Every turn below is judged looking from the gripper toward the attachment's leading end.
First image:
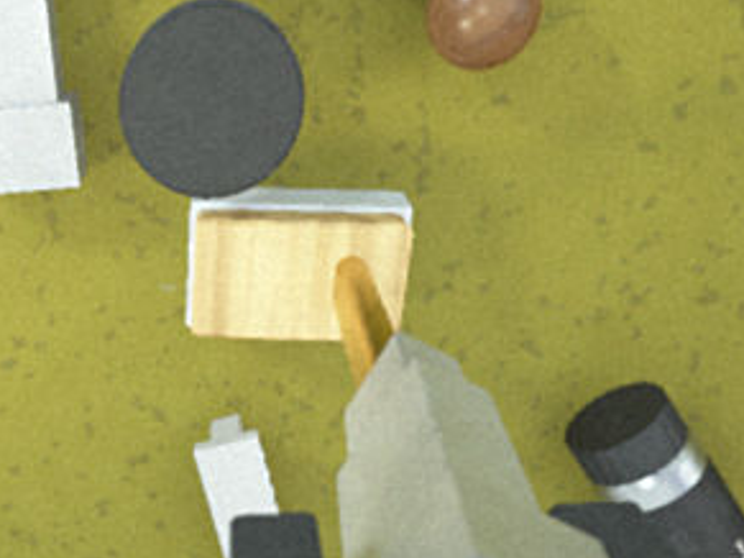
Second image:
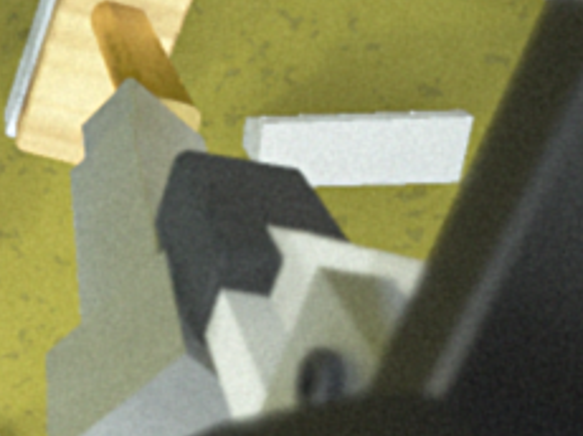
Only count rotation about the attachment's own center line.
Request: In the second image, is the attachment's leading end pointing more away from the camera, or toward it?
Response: Away

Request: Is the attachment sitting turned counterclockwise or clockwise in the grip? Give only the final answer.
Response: Clockwise
